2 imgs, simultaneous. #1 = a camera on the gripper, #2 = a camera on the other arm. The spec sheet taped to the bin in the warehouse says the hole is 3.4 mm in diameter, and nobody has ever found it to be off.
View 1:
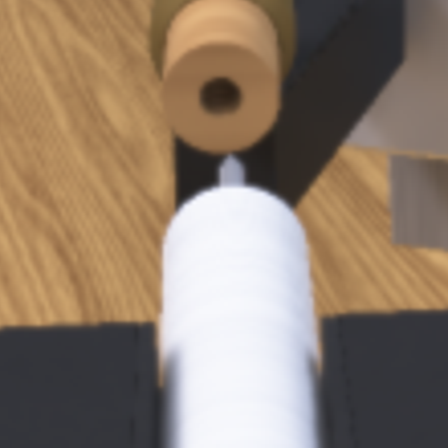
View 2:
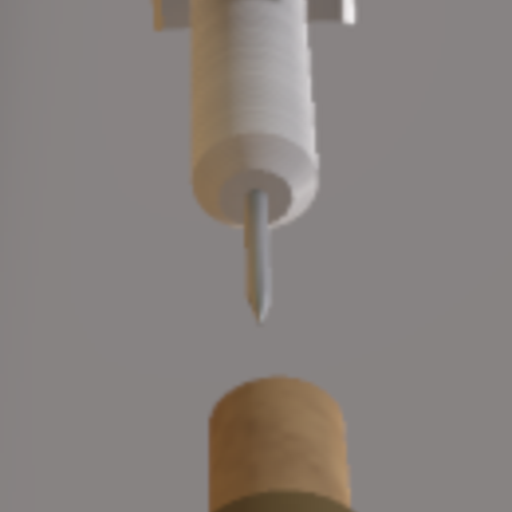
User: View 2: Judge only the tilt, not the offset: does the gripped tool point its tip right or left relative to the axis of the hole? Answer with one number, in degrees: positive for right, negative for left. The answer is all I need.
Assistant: 0
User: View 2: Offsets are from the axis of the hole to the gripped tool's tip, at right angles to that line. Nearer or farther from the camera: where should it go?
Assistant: farther
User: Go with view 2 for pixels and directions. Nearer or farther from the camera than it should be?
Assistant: nearer
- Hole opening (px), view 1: (220, 97)
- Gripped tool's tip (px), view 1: (231, 157)
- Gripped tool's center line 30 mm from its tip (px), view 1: (239, 358)
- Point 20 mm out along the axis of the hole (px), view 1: (217, 210)
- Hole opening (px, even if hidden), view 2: (275, 427)
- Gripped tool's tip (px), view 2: (260, 323)
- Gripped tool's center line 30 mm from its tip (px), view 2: (250, 71)
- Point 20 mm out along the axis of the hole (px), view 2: (266, 237)
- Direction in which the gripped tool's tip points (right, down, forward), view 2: [0.01, 0.57, -0.82]
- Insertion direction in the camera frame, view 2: [0.02, 0.55, -0.83]
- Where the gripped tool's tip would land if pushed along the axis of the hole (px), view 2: (264, 418)
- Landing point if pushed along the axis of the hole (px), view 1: (231, 106)
